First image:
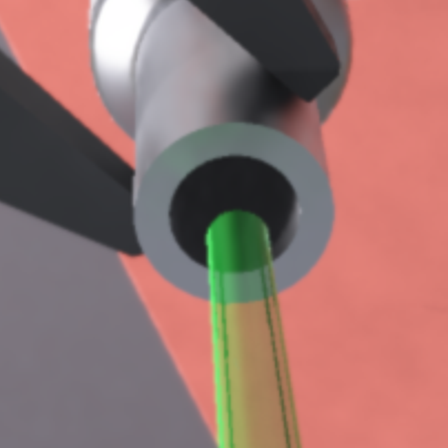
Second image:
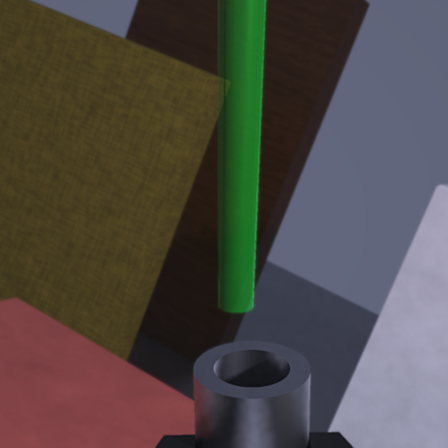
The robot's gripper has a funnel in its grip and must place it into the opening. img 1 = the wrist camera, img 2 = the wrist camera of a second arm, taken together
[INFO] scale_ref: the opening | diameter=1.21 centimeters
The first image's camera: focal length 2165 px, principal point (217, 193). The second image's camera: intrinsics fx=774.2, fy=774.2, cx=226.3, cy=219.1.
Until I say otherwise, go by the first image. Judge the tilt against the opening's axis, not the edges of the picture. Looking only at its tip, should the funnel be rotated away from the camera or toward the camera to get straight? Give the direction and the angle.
Away from the camera, 3°
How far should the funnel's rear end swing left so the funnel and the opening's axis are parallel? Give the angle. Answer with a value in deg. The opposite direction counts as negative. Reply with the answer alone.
1
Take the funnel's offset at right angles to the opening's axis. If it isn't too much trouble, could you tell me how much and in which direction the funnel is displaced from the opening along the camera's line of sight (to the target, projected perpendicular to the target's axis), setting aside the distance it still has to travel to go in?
3.7 mm toward the camera
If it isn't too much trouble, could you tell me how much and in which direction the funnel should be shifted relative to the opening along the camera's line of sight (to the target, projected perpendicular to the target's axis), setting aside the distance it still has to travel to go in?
3.7 mm away from the camera
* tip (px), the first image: (237, 237)
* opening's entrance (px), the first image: (234, 215)
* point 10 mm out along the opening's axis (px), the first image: (238, 265)
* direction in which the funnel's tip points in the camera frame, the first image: [-0.05, -0.48, 0.88]
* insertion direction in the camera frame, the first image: [-0.03, -0.43, 0.90]
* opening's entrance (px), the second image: (251, 367)
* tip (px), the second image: (235, 306)
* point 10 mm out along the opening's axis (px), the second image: (251, 309)
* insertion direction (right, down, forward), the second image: [0.01, 0.95, 0.31]
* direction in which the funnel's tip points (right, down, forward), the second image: [-0.02, 0.97, 0.26]
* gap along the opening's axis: 11.8 mm
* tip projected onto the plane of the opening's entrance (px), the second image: (236, 376)
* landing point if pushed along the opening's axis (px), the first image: (233, 178)
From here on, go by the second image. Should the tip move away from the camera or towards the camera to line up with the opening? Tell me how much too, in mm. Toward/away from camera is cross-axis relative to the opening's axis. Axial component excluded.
away, 2.8 mm
